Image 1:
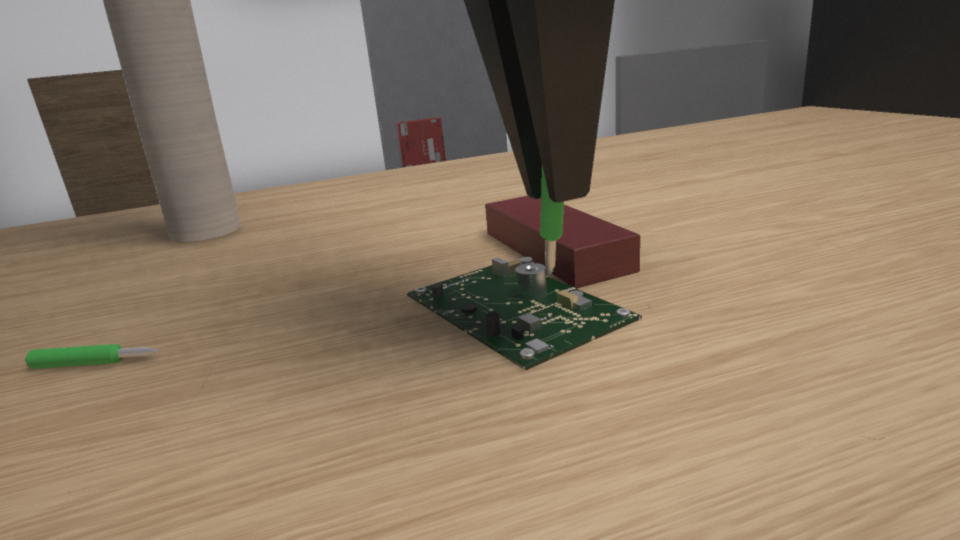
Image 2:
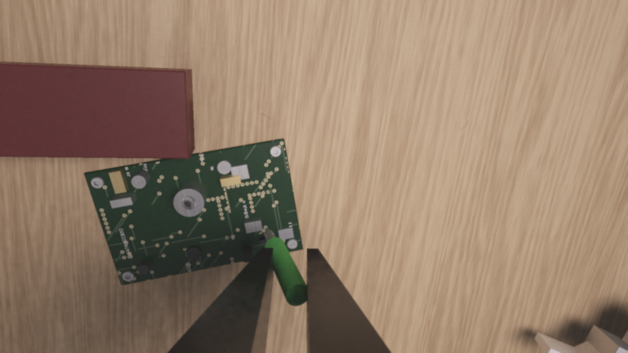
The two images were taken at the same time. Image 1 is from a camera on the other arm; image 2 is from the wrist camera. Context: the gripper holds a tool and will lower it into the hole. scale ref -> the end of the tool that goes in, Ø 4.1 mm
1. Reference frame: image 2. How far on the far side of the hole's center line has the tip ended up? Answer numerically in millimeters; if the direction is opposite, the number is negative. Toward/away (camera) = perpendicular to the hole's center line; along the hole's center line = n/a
3.9
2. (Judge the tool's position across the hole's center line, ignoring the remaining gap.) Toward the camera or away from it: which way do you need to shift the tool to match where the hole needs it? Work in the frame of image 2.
Toward
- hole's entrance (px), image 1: (530, 268)
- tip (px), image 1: (549, 277)
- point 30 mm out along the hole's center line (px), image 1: (526, 207)
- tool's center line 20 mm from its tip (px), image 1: (551, 233)
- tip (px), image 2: (266, 228)
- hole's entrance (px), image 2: (188, 202)
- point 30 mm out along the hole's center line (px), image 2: (178, 228)
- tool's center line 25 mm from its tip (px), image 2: (277, 252)
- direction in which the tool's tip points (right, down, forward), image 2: [-0.29, -0.28, 0.91]
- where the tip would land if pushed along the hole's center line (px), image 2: (265, 220)
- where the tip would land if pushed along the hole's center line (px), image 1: (550, 299)
